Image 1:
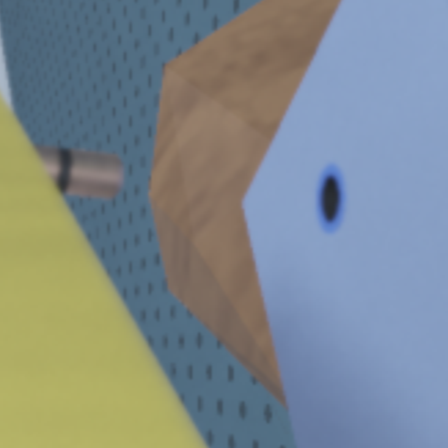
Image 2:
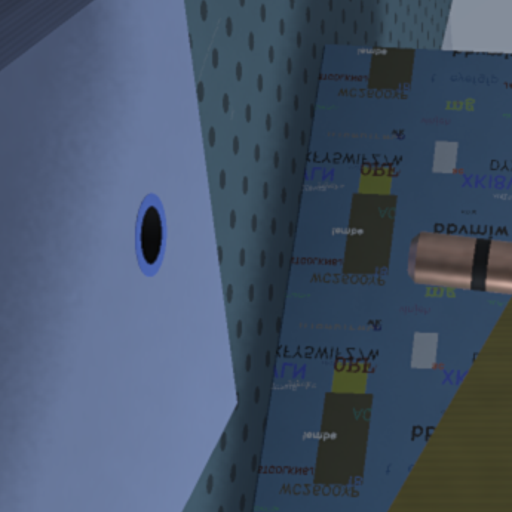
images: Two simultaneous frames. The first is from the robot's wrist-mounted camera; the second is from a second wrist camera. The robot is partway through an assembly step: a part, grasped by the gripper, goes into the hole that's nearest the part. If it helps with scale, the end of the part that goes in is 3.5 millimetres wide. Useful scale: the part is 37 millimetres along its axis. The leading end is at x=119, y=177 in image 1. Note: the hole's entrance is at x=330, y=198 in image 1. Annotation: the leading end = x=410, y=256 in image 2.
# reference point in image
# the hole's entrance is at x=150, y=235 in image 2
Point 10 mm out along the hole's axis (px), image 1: x=203, y=193
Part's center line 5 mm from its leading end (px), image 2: x=486, y=265
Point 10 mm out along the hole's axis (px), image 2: x=305, y=241
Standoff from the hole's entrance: 16.8 mm
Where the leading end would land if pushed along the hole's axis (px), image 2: x=155, y=245
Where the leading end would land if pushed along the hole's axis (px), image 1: x=333, y=186
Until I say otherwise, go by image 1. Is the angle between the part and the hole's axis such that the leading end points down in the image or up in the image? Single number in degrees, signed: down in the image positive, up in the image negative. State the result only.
4
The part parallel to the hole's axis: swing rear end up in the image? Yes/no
No
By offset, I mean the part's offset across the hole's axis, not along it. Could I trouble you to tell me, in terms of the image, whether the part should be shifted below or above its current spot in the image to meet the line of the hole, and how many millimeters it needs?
Below, 1.0 mm
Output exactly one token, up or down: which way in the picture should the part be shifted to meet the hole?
down
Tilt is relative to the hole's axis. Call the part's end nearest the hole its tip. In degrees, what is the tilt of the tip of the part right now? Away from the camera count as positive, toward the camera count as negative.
+4°
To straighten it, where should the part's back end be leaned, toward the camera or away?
It should be leaned away from the camera.
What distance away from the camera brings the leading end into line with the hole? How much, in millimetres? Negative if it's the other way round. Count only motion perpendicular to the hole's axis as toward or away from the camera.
0.5
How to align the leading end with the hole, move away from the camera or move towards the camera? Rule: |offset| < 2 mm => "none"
none
